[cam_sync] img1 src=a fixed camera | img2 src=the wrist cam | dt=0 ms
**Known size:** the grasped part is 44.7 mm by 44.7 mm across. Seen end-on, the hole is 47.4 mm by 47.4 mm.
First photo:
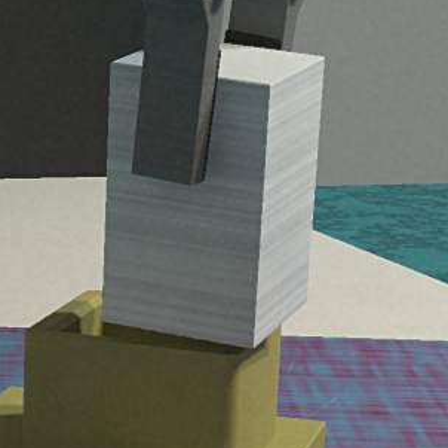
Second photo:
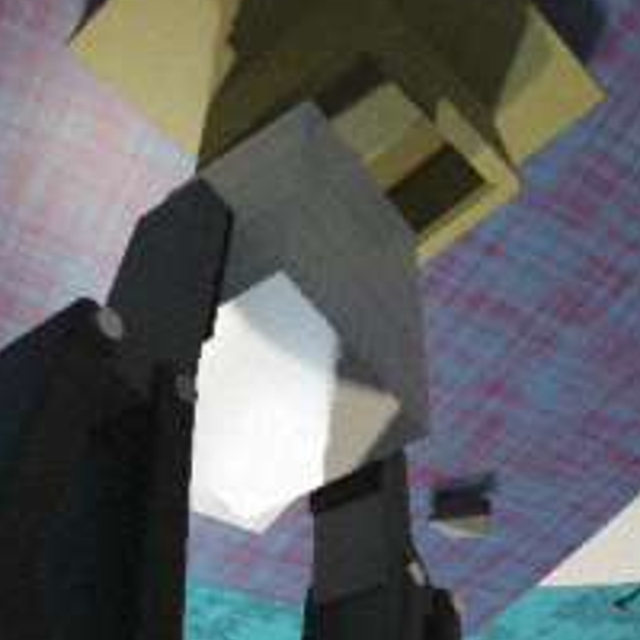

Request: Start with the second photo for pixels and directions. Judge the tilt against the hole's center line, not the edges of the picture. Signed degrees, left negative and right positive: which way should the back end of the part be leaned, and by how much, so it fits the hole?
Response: +4.7°
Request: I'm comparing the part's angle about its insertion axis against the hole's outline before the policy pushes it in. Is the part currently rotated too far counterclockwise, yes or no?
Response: No.
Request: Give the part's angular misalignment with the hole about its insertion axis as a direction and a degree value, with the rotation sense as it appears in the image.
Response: clockwise 7.0 deg
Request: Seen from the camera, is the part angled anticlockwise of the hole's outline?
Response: No
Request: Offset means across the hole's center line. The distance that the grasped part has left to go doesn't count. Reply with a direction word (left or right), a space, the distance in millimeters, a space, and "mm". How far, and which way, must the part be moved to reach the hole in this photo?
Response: right 17.6 mm
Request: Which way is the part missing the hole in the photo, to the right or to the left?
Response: It's missing it to the left.
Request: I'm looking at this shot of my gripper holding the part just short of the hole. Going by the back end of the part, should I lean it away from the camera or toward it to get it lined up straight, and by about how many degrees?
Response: Away from the camera, 3.0°
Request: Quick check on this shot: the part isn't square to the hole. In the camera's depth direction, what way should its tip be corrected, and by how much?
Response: Toward the camera, 3.0°
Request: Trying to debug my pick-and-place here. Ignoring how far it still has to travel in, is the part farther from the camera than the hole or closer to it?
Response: Farther
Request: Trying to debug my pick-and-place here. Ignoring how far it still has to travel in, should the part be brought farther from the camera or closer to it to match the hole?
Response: Closer
